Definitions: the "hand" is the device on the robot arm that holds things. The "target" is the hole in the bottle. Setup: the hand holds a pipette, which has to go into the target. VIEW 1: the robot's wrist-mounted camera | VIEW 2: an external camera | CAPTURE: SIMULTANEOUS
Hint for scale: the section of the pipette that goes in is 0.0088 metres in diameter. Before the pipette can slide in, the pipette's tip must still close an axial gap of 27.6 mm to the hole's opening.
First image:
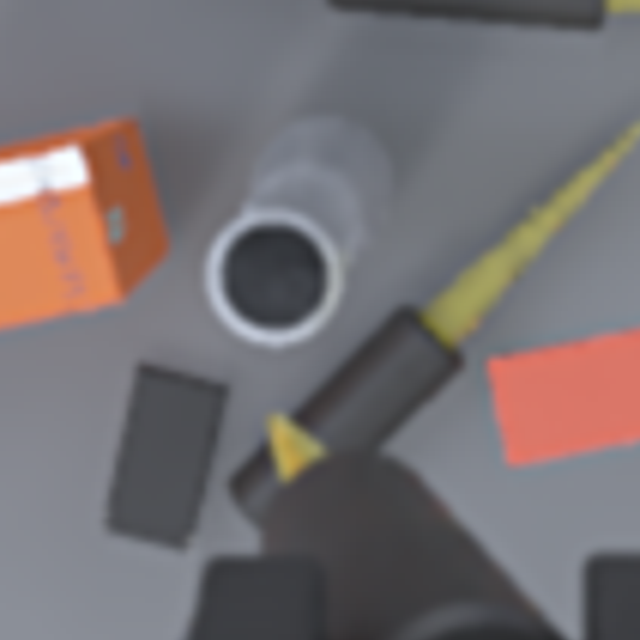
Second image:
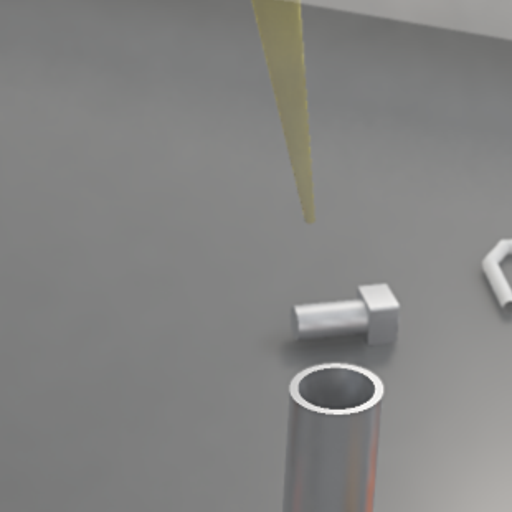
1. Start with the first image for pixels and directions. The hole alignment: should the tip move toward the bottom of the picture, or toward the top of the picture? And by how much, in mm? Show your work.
Tip at [275, 421], hole at [274, 277]
Gap along the axis ≈ 27.6 mm
Pushed straight in, it lands at [295, 368]
Its miss has a component of 91.8 px toward the bottom of the picture
Scale that way ≈ 8.01 px/mm
Offset = 91.8 / 8.01 = 11.5 mm
Answer: 11.5 mm up

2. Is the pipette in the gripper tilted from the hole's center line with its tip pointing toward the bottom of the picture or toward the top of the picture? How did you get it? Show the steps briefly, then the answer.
Tip at [275, 421]
50 mm back along its center line: [348, 534]
If it were straight, that would be at [223, 559]
The difference has a component of 21.5 px toward the top of the picture
At about 11.29 px/mm, that's 21.5 / 11.29 = 1.9 mm
Its back end leans asin(1.9 / 50) = 2° that way, so its tip points toward the bottom of the picture
Answer: Down

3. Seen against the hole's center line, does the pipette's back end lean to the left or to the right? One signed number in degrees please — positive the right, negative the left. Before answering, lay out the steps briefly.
Tip at [275, 421]
50 mm back along its center line: [348, 534]
If it were straight, that would be at [223, 559]
The difference has a component of 125.0 px to the right
At about 11.72 px/mm, that's 125.0 / 11.72 = 10.7 mm
Its back end leans asin(10.7 / 50) = 12° that way, so its tip points to the left
Answer: 12
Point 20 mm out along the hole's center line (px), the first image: [258, 305]
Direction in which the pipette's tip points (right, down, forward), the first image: [-0.22, -0.23, 0.95]
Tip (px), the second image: [310, 221]
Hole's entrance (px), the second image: [336, 388]
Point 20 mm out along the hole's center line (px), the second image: [344, 286]
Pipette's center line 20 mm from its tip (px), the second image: [295, 122]
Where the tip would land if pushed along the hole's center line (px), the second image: [301, 358]

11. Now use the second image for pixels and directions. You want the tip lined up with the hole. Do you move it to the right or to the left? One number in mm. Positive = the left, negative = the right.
-6.6

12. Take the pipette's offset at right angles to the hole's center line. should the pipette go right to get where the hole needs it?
yes

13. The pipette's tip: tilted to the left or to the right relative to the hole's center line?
Right
